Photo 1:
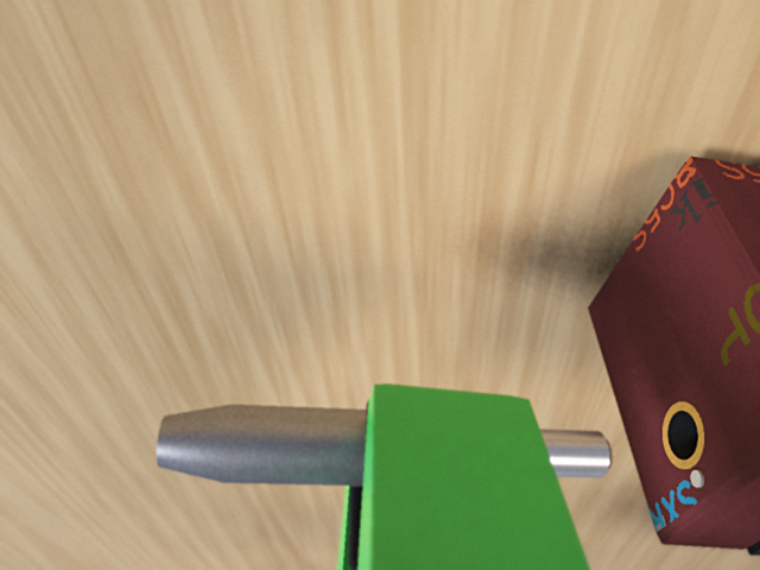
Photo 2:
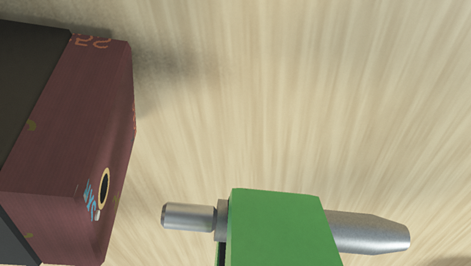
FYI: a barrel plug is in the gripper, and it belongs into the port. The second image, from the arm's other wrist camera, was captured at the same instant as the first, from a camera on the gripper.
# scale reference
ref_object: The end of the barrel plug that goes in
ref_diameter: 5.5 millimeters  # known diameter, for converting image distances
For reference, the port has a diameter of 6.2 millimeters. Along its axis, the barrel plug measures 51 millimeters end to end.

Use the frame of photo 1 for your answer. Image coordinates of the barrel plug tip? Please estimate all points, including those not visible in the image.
(604, 454)
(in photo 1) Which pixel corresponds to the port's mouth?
(682, 435)
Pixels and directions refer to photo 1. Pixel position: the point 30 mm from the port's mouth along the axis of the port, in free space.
(456, 414)
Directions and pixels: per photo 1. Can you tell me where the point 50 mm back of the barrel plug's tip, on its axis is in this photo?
(174, 441)
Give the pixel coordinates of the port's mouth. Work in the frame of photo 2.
(103, 188)
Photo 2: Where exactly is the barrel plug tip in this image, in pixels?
(162, 214)
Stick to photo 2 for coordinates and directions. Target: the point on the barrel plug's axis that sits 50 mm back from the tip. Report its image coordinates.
(397, 236)
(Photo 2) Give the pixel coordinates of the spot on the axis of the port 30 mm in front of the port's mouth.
(248, 201)
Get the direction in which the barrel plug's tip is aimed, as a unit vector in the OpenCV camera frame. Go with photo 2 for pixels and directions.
[-0.99, -0.12, -0.08]
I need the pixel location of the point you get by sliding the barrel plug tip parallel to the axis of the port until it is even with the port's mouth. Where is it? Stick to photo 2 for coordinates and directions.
(99, 209)
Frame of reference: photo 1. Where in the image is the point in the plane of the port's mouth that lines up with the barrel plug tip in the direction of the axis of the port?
(698, 462)
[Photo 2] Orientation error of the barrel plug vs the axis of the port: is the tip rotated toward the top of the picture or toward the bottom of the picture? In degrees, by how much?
up, 1 deg
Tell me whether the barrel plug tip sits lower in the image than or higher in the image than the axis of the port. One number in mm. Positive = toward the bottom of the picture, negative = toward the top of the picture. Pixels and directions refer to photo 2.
+4.1
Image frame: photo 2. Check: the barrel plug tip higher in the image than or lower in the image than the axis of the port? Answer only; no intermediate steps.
lower
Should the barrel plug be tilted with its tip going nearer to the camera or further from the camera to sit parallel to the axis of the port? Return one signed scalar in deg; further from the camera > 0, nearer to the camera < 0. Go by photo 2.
-3
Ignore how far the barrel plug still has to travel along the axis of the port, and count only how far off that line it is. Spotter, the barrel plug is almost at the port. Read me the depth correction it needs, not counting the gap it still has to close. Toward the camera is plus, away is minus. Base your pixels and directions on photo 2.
-1.1 mm
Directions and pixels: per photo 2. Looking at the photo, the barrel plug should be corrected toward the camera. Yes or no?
No
